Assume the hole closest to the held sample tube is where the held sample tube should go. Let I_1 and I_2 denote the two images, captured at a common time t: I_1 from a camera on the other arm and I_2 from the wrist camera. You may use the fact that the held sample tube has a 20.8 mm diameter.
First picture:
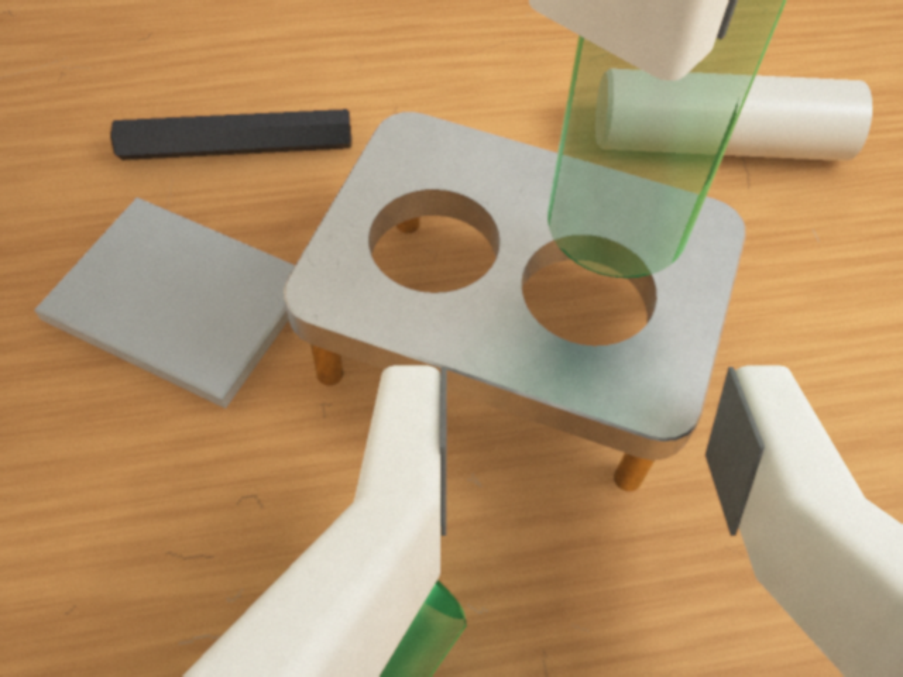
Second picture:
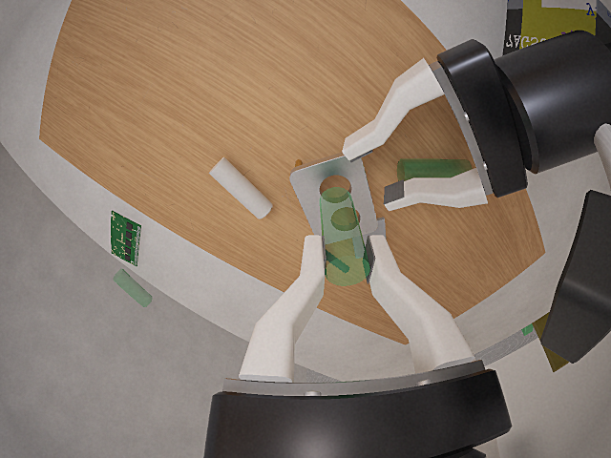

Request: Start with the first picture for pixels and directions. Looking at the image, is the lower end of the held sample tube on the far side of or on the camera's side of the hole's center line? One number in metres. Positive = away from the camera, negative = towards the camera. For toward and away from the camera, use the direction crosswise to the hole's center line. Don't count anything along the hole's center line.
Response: 0.0009
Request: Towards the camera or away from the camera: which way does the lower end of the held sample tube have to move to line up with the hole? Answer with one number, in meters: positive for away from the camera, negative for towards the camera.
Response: -0.0009
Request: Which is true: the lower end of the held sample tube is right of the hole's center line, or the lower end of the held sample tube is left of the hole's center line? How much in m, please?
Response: right, 0.0013 m
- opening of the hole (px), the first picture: (589, 287)
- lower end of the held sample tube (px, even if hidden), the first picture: (617, 224)
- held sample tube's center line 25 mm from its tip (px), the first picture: (654, 95)
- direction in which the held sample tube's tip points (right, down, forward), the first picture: [-0.02, 0.52, 0.86]
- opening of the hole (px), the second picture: (335, 189)
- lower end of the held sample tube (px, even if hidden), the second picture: (335, 200)
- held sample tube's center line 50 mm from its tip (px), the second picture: (345, 257)
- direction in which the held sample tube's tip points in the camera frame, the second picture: [0.00, -0.63, 0.78]
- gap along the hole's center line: 0.0155 m
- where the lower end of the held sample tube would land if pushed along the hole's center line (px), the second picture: (333, 188)
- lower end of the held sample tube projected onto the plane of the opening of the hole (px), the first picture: (598, 285)
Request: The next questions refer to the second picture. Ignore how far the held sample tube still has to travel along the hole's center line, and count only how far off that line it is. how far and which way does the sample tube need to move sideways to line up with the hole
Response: 1.2 mm right
